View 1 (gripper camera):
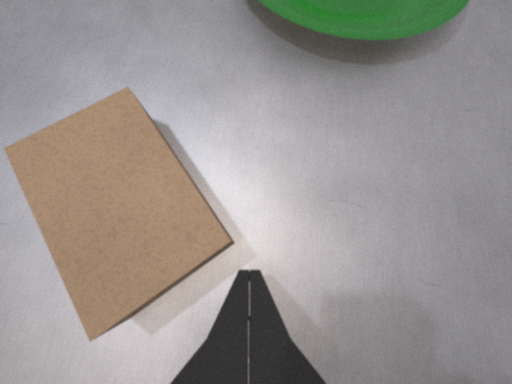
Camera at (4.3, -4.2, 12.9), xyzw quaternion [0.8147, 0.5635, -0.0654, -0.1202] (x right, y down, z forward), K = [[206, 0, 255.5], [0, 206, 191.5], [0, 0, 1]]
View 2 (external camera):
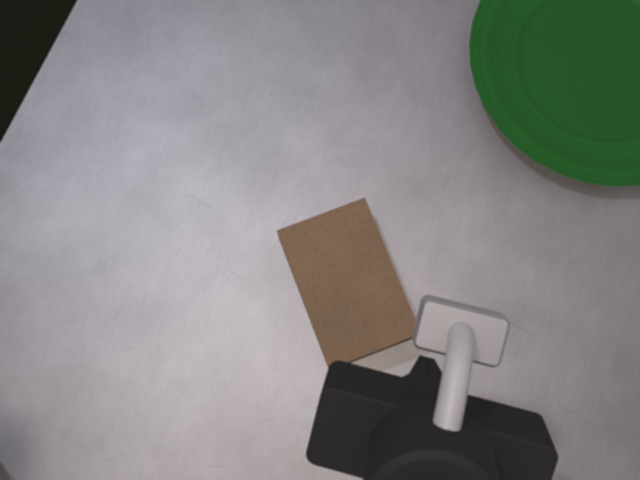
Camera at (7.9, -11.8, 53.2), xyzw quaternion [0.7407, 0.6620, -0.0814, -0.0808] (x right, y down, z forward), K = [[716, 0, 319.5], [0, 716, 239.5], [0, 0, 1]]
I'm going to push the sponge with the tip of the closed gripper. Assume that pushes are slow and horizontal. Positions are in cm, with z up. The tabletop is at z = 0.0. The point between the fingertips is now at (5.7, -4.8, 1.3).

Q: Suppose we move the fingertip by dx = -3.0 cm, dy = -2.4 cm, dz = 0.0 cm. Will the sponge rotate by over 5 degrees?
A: No

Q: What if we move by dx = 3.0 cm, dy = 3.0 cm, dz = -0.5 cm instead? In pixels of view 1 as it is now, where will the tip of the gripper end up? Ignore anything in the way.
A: (322, 316)

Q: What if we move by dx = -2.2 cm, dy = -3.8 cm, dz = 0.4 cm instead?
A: (164, 267)

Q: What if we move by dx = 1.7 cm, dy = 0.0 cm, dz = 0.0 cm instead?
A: (261, 314)
